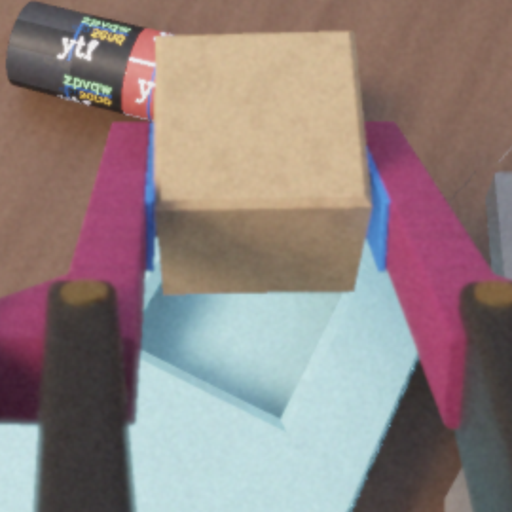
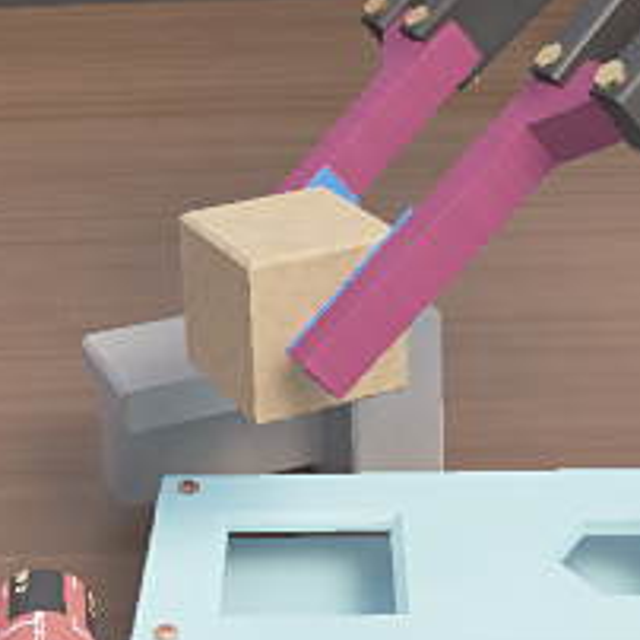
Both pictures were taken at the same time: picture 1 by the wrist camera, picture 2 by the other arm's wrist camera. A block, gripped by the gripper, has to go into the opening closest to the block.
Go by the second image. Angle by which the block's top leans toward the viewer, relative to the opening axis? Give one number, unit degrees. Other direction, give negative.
0.0
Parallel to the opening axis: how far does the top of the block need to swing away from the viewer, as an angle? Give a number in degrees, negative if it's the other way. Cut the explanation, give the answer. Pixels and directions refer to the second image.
0.0
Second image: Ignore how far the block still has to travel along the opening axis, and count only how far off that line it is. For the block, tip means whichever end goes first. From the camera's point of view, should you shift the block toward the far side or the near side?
The near side
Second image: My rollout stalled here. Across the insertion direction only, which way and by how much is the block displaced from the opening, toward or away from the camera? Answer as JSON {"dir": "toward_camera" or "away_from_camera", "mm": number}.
{"dir": "away_from_camera", "mm": 2}
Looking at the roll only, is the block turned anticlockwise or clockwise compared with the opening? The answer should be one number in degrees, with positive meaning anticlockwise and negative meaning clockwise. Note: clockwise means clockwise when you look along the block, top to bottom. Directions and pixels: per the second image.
27.8
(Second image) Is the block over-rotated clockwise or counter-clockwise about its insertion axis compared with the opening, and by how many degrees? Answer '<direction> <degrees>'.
counter-clockwise 27.8
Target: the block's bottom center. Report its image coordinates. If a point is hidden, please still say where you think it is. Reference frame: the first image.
(254, 212)
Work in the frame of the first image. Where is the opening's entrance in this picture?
(240, 304)
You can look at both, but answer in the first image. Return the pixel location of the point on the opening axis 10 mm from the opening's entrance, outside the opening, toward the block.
(240, 280)
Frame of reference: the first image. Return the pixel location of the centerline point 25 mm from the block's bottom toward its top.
(258, 123)
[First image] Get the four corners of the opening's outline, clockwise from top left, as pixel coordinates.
(203, 203), (352, 270), (281, 416), (124, 338)
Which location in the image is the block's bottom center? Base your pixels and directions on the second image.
(294, 377)
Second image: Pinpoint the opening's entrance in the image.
(307, 560)
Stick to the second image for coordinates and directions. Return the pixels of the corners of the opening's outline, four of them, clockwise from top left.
(227, 517), (390, 515), (396, 608), (216, 609)
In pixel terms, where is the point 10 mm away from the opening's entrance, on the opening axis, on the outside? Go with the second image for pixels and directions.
(305, 508)
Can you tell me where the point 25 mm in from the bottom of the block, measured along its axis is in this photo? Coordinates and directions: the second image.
(289, 236)
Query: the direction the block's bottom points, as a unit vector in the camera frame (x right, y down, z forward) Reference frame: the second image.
[0.05, 0.94, 0.33]
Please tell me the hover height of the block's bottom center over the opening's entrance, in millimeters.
34 mm
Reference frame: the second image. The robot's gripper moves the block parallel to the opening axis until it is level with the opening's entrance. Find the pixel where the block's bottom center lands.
(301, 555)
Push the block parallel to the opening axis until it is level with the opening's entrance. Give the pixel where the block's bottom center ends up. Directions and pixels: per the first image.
(251, 303)
